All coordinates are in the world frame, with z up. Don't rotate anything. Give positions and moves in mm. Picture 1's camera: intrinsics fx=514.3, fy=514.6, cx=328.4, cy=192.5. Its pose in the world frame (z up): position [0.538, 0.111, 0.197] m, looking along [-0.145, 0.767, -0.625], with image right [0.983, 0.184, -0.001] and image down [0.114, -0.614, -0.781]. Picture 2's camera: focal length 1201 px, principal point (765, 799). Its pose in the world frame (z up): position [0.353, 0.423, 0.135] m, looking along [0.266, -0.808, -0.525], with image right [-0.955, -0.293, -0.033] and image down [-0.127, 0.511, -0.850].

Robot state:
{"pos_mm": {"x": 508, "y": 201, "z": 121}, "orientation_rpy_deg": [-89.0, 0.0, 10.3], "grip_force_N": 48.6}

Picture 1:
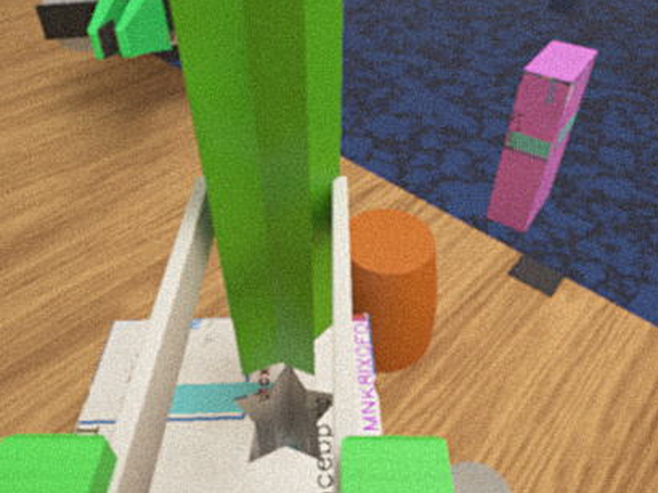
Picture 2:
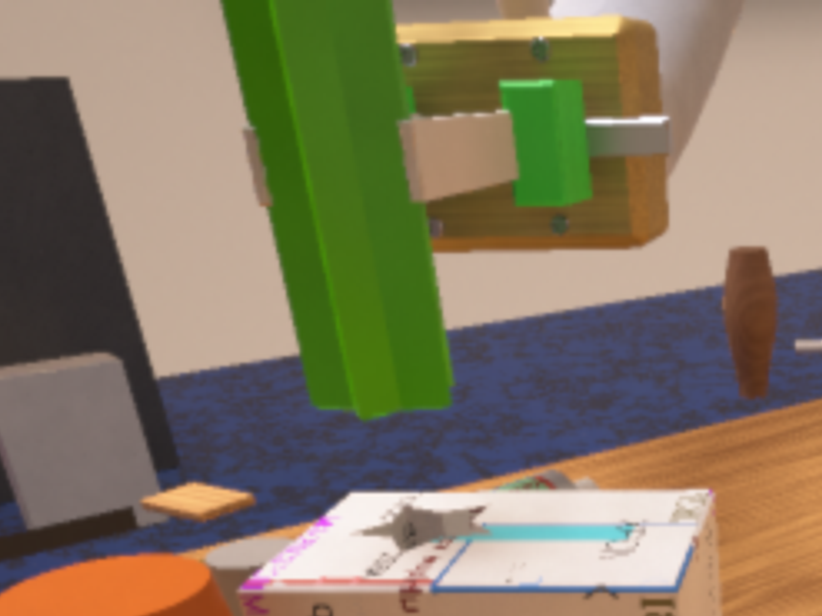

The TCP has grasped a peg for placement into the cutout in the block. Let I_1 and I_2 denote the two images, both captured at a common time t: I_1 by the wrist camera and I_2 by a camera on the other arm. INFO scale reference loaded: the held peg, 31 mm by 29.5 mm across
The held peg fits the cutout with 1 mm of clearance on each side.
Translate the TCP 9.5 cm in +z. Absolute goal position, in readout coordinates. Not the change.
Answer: {"x": 508, "y": 201, "z": 216}

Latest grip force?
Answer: 48.6 N
